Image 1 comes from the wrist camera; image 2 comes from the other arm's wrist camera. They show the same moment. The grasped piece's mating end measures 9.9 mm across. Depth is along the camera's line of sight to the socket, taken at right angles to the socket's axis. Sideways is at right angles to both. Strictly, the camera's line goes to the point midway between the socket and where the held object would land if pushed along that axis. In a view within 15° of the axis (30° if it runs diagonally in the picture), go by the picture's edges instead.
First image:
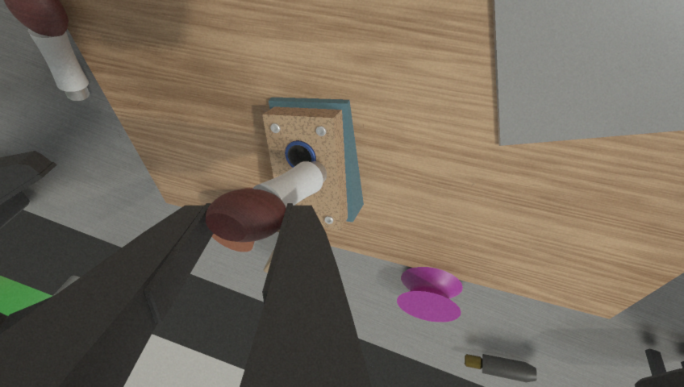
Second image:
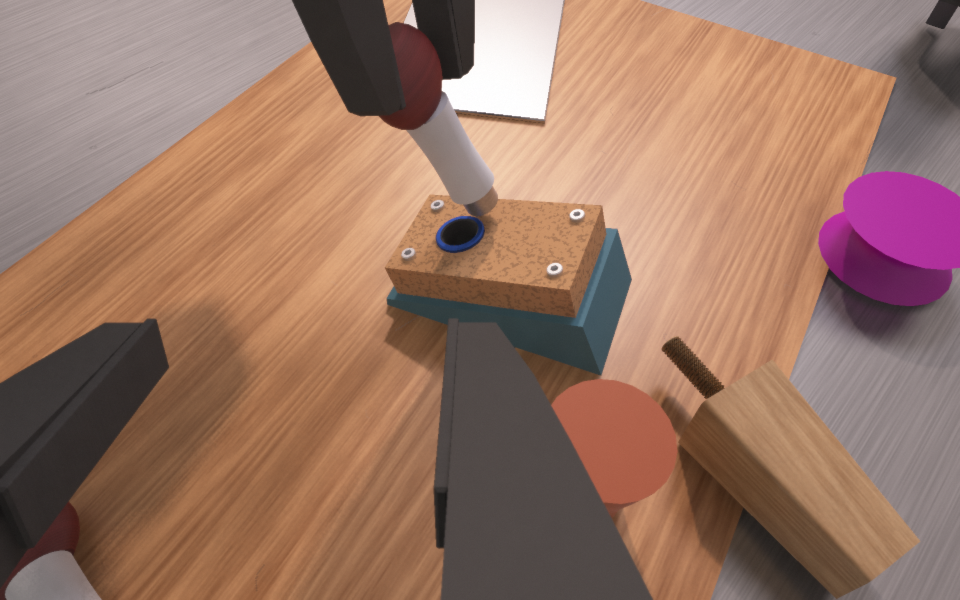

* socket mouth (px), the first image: (299, 157)
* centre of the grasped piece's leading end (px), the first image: (316, 172)
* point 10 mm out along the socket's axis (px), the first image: (289, 167)
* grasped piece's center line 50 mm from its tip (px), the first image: (235, 221)
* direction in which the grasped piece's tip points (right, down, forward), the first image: [0.43, -0.34, 0.84]
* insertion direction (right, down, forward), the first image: [0.30, -0.50, 0.81]
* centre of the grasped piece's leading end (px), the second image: (482, 203)
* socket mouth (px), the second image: (459, 231)
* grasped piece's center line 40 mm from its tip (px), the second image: (413, 92)
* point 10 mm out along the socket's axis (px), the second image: (449, 205)
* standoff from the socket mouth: 3.2 mm
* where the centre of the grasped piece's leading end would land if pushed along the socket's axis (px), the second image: (485, 212)
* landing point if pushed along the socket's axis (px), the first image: (319, 169)

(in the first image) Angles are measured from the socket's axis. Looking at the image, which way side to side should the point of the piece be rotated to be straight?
Left

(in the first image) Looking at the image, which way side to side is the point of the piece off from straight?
Right

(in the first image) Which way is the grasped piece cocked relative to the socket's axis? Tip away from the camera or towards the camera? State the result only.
away

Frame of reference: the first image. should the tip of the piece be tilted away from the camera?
no

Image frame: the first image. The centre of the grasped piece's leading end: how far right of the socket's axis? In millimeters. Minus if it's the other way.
+9.8

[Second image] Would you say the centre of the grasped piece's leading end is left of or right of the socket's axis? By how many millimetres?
right, 9.0 mm
